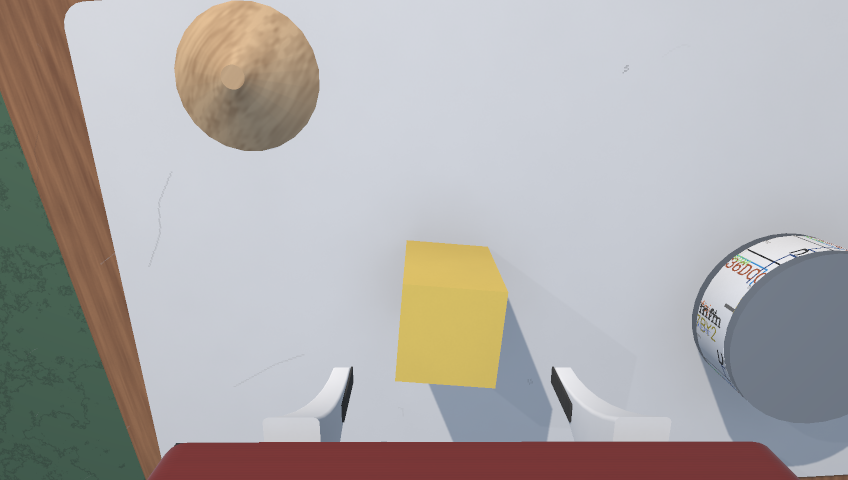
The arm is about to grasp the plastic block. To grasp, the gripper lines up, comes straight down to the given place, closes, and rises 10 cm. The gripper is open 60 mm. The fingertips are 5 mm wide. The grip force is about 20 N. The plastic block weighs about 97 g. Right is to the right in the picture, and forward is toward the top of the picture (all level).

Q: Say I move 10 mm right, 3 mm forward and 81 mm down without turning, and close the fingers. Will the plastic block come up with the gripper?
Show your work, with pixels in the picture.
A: Open fingertips: (396, 274) and (529, 274)
Their height above the table: 29 mm
Way in: clear.
The fingers overlap it by 34 mm from their tips.
Width at the pads: 42 mm
Once gripped, the pads press on it about 5° from head-on.
Weight: about 97 g
Center of mass: (446, 306), 15 mm horizontally from the middle of where it's gripped
The pads can hold that.
Answer: Yes

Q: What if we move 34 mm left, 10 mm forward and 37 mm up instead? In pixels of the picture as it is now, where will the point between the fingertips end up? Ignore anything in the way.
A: (314, 419)

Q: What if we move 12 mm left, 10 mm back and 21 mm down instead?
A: (413, 370)

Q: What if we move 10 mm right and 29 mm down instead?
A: (474, 332)

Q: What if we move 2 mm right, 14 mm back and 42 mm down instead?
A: (450, 350)
